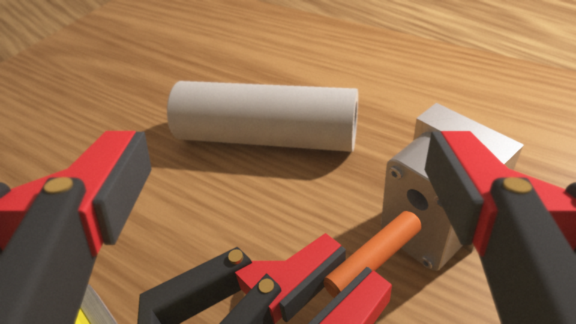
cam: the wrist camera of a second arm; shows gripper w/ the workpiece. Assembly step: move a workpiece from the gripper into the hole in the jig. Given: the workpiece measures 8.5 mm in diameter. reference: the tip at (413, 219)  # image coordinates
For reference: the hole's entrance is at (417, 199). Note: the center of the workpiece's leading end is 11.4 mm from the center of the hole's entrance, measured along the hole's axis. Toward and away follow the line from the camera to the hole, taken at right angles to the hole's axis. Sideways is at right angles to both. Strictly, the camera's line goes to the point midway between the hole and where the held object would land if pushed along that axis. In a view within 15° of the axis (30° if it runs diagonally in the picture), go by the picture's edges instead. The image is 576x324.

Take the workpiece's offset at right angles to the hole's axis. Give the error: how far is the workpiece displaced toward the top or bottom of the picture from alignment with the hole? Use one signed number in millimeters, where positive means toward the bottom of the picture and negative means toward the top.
+4.2 mm
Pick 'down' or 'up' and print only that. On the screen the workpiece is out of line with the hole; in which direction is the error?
down
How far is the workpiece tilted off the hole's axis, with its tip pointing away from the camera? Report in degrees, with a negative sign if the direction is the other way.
0
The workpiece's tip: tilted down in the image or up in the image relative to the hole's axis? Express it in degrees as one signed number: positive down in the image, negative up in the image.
2
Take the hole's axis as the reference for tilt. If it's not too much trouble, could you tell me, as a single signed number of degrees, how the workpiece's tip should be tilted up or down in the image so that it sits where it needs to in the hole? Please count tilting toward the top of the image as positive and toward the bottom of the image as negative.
+2°
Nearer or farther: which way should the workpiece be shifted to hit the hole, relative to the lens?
Farther
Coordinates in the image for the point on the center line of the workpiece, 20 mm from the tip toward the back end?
(374, 253)
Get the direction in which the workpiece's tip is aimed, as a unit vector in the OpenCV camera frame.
[0.76, -0.50, 0.41]
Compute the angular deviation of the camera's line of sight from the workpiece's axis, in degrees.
58
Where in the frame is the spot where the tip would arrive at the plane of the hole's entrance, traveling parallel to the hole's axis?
(432, 201)
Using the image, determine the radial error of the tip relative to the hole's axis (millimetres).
7.4
